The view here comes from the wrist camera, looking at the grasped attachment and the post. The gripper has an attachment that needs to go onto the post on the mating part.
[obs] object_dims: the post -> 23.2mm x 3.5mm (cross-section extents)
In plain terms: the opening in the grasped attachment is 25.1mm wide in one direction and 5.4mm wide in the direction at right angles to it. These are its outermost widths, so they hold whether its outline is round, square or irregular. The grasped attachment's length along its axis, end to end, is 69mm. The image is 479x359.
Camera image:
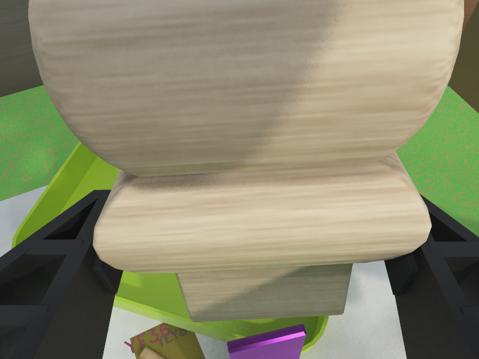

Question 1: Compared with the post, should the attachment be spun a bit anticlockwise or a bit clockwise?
anticlockwise
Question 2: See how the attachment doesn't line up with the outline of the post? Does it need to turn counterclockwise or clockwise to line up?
counterclockwise
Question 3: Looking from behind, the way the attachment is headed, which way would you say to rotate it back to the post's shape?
Counterclockwise.
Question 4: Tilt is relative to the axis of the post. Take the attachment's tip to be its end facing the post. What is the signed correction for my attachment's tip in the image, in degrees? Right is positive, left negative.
-4°
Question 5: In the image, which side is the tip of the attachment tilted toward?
Right
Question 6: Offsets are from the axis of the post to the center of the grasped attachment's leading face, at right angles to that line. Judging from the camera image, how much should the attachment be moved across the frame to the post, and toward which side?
0.9 mm toward the right
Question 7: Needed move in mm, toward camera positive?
1.7 mm
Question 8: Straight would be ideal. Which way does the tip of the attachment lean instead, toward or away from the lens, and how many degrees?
Toward the lens, 8°
